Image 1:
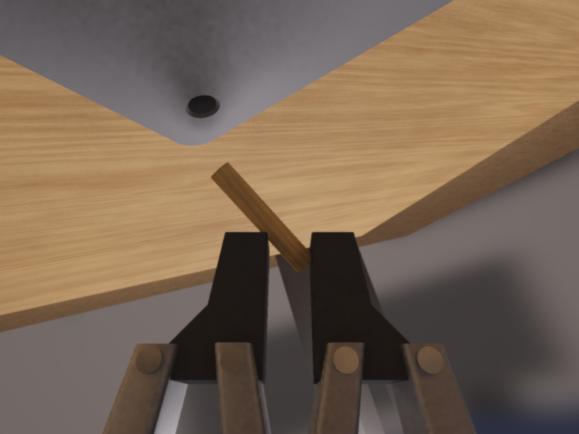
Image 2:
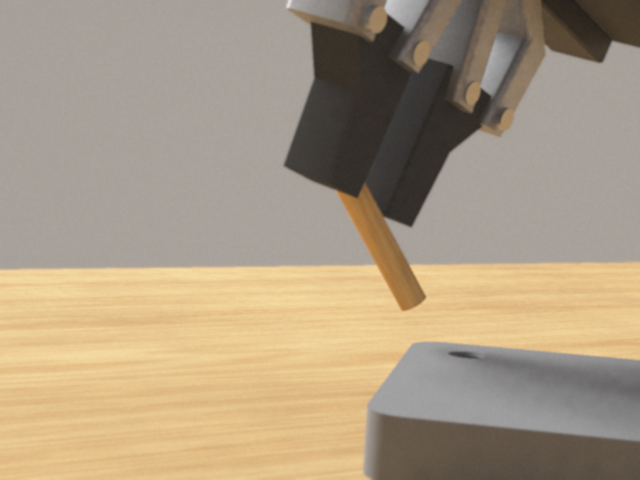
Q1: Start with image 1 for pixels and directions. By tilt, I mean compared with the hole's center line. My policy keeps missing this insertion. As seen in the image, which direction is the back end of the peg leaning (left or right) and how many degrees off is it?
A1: Right, 28 degrees

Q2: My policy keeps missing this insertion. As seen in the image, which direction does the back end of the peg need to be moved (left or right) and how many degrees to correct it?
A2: Left, 28 degrees

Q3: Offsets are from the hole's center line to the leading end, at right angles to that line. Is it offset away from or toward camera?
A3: Away

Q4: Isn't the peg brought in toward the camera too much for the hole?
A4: No

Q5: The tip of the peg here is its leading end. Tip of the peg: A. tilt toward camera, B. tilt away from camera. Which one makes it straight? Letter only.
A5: B

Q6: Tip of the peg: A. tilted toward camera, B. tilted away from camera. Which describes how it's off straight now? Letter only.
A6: A

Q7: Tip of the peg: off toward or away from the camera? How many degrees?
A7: Toward, 19°
